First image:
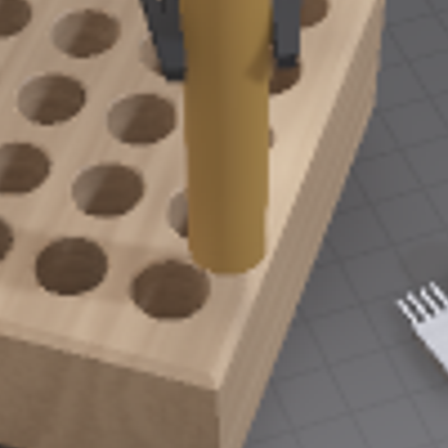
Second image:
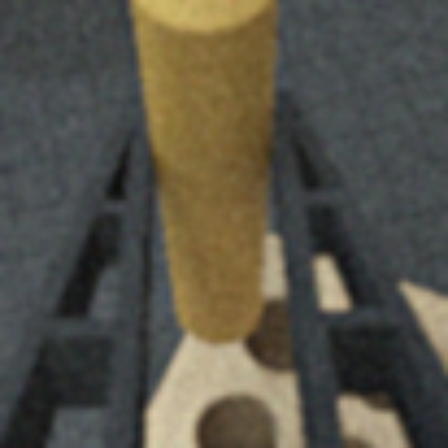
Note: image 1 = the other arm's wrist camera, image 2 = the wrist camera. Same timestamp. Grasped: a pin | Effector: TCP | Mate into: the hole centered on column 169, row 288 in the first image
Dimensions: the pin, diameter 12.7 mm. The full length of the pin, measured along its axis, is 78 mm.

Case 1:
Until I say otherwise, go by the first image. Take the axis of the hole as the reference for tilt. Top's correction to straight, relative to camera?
3° toward the camera.
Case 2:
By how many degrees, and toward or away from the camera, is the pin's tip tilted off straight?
3 degrees, toward the camera.
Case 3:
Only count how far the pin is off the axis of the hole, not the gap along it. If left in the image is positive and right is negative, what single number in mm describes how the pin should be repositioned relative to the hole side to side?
+9.9 mm
